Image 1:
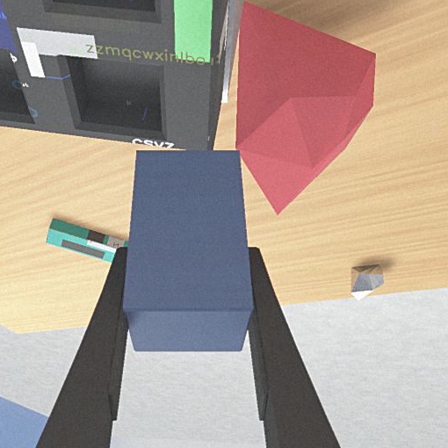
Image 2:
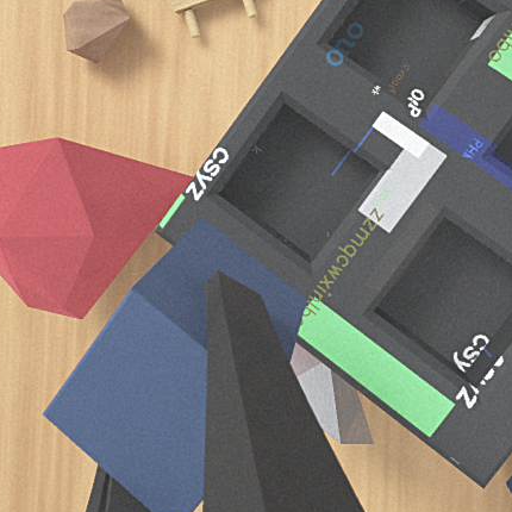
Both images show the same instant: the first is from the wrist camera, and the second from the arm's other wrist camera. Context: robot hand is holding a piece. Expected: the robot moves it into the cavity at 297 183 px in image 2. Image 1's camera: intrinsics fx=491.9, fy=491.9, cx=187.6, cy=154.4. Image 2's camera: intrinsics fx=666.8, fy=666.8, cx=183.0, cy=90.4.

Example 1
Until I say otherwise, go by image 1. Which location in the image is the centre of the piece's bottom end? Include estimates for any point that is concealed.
(188, 179)
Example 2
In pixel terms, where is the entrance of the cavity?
(115, 100)
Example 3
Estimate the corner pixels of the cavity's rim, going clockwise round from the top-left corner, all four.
(63, 59), (157, 70), (161, 136), (79, 125)
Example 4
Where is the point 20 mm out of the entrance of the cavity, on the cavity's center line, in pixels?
(96, 148)
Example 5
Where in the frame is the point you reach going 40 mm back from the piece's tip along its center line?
(188, 327)
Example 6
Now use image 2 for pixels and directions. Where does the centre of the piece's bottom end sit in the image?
(218, 304)
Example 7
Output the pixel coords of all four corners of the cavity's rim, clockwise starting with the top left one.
(283, 102), (381, 171), (311, 265), (216, 194)
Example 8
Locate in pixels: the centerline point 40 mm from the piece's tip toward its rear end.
(155, 408)
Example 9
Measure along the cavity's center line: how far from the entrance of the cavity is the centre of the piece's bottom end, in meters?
0.0270 m
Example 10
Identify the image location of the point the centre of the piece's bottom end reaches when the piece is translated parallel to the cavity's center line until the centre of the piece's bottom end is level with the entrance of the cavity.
(231, 275)
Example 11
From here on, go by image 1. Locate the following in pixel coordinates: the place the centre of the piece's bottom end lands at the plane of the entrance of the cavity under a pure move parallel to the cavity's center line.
(202, 109)
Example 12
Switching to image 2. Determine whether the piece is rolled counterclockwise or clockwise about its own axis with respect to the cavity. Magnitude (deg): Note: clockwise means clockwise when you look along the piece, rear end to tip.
0.0°
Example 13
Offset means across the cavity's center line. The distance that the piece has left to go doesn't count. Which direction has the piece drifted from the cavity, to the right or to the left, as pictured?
It has drifted to the left.
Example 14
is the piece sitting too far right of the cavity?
no
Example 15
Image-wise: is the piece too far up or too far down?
Too far down
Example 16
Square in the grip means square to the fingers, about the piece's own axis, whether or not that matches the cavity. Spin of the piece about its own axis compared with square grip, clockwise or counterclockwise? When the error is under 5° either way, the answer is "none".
none
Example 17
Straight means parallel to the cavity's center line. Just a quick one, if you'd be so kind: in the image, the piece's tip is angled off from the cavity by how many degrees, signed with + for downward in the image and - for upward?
-6.9°
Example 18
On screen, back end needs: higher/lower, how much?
Higher, 6.9°
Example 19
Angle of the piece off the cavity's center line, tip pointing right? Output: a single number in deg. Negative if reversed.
+6.6
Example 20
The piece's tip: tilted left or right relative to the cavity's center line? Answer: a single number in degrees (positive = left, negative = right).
-6.6
